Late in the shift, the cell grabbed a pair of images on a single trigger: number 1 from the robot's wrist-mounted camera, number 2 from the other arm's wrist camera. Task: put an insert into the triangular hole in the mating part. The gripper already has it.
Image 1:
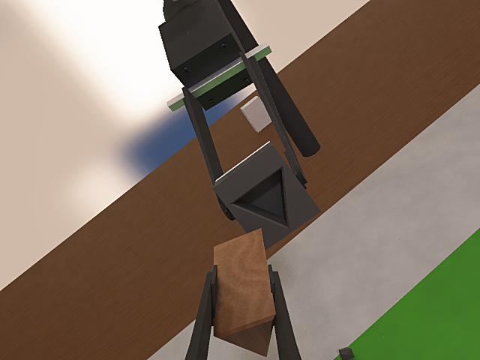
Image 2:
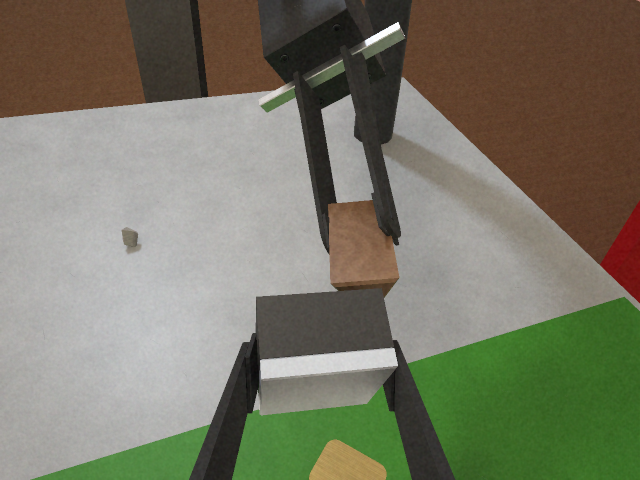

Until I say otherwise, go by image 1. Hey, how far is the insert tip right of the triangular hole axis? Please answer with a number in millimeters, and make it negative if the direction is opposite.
-16.2
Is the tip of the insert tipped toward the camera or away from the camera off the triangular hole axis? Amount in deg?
Toward, 21°
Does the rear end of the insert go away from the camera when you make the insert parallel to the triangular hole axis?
No
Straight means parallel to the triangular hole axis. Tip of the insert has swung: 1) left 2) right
1
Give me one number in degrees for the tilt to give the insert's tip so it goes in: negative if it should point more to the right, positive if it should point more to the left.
-2°
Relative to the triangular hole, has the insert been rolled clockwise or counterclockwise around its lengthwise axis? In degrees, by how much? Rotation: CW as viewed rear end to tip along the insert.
Clockwise, 12°
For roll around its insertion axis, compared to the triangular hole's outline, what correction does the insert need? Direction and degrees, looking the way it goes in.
Counterclockwise 12°
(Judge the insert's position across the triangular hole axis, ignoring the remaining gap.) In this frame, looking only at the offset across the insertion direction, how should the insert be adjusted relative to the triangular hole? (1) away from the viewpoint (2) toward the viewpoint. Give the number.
2
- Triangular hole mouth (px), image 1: [267, 200]
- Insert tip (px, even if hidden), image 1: [243, 246]
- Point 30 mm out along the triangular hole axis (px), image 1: [271, 214]
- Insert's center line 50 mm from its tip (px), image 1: [250, 322]
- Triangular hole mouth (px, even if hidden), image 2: [312, 320]
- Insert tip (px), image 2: [366, 296]
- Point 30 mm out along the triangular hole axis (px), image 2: [304, 250]
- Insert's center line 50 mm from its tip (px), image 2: [358, 222]
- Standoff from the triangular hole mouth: 12.6 mm
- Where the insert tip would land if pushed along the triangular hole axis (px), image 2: [371, 325]
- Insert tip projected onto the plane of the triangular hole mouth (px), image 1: [243, 238]
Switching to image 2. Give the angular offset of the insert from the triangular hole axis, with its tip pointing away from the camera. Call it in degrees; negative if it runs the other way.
-20
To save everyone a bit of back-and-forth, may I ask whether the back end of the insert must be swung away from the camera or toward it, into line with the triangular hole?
Toward
